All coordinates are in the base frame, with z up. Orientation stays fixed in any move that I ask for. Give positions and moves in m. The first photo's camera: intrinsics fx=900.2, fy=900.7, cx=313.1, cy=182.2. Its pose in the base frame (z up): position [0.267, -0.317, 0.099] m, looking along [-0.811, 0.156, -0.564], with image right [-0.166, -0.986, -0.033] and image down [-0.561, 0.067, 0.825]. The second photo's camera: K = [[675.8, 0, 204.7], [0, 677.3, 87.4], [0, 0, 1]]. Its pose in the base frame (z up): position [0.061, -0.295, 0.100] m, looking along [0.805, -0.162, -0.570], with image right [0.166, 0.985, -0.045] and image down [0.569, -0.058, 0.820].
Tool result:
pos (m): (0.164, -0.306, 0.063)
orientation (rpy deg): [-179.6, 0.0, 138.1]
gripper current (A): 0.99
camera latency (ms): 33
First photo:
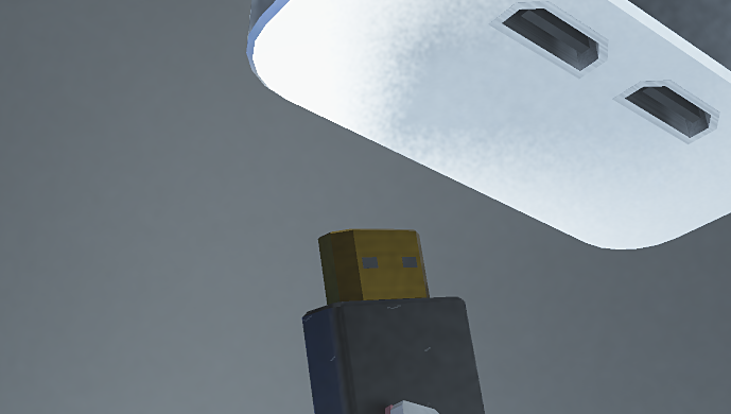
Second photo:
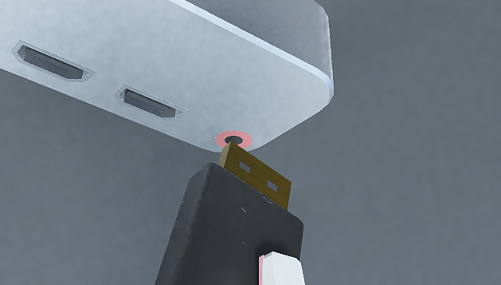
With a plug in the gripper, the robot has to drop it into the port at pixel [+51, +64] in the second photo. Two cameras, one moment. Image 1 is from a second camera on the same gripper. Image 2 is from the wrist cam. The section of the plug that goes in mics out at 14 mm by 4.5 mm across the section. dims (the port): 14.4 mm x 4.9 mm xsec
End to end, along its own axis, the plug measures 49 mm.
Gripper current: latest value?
0.99 A

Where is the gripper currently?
(0.164, -0.306, 0.063)

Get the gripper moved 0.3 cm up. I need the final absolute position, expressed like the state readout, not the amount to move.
(0.164, -0.306, 0.066)

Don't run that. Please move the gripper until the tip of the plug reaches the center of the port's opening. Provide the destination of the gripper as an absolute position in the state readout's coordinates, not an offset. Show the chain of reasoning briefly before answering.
Now at (0.164, -0.306, 0.063)
Move by (-0.007, -0.041, -0.021)
x: 0.164 - 0.007 = 0.157
y: -0.306 - 0.041 = -0.347
z: 0.063 - 0.021 = 0.042
So: (0.157, -0.347, 0.042)
